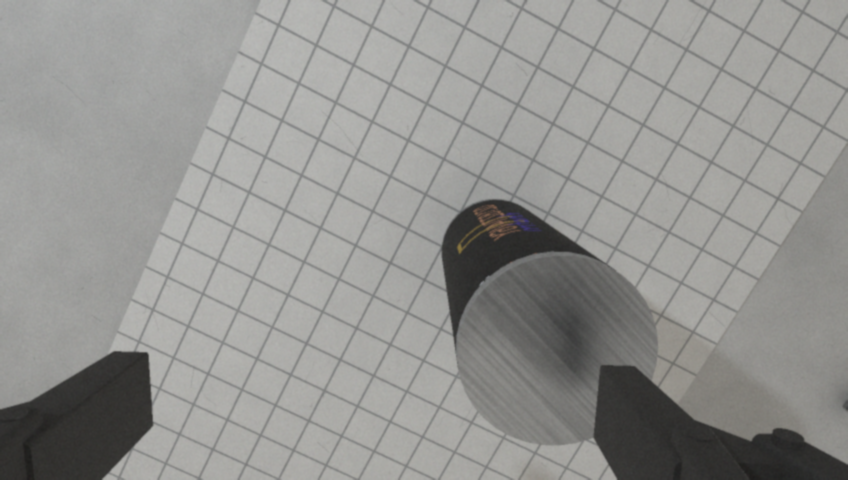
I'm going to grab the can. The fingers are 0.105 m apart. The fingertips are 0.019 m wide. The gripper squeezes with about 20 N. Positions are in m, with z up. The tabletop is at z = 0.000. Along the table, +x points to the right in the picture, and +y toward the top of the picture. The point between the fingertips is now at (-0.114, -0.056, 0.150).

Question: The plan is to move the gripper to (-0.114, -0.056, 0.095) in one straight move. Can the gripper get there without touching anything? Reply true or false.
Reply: false

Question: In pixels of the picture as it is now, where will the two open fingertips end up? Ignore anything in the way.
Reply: (232, 315) and (545, 324)
